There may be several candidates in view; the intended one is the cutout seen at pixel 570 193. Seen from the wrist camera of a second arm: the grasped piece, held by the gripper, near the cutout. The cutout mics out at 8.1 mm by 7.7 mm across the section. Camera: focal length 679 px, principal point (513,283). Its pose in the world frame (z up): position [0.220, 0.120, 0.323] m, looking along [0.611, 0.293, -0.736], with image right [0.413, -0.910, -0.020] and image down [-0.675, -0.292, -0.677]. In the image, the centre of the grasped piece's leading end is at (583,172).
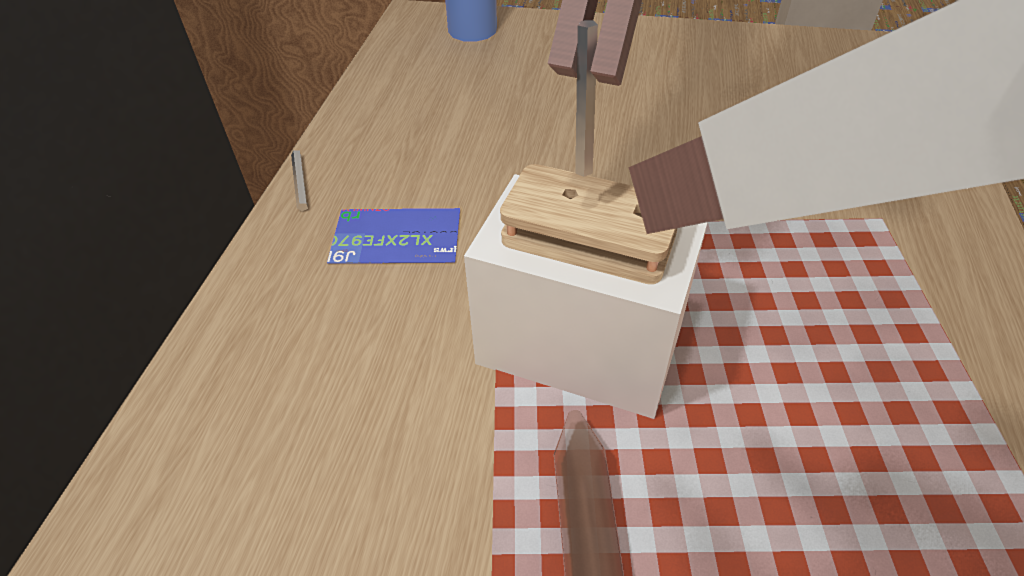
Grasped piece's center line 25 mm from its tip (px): (585,121)
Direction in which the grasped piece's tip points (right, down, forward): [0.05, 0.75, 0.65]
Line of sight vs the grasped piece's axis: 58°
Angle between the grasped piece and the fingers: 36°
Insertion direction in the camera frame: [0.02, 0.68, 0.74]
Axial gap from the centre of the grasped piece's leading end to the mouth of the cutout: 23.4 mm
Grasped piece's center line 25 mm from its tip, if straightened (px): (587,124)
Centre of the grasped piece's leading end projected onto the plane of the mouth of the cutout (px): (581,211)
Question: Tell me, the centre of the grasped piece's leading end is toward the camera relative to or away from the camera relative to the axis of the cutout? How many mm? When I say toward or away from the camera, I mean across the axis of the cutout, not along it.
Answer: Toward, 12.6 mm
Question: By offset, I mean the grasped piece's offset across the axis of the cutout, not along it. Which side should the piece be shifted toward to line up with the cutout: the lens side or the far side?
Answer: the far side
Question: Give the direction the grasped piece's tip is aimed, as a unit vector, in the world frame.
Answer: [-0.09, -0.07, -0.99]
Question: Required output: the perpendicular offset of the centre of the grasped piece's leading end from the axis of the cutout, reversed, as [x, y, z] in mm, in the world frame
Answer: [10.1, 9.5, 0.0]
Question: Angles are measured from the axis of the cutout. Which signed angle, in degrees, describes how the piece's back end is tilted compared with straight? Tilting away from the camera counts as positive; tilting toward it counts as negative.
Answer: +6°
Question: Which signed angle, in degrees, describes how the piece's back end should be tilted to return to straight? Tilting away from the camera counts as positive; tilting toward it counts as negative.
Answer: -6°
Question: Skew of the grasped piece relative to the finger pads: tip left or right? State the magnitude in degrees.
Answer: Right, 4°
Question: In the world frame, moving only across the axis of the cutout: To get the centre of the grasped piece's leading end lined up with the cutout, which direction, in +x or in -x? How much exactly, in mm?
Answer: +x, 10.1 mm
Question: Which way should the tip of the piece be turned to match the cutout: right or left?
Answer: Left
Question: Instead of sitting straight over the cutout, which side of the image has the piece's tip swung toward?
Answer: Right
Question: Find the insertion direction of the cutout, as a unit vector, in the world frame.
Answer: [0.00, 0.00, -1.00]
